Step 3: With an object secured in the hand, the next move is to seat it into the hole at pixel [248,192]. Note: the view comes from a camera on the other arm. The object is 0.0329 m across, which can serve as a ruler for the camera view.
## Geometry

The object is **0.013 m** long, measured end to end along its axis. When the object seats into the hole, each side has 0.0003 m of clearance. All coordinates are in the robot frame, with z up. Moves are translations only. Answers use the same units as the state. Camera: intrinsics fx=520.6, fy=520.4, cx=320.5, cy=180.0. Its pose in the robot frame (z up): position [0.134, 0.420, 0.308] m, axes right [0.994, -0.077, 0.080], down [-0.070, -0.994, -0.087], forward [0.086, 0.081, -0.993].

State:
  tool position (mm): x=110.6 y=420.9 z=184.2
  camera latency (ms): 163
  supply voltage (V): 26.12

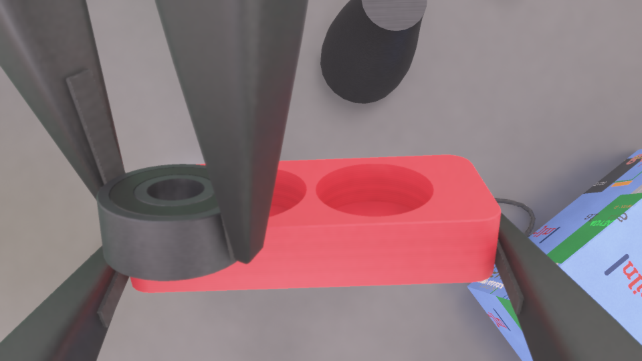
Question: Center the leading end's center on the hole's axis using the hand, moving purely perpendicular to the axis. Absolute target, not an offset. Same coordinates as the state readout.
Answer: x=125.9 y=435.7 z=159.5
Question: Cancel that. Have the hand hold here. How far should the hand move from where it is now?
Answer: x=0.0 y=0.0 z=0.0
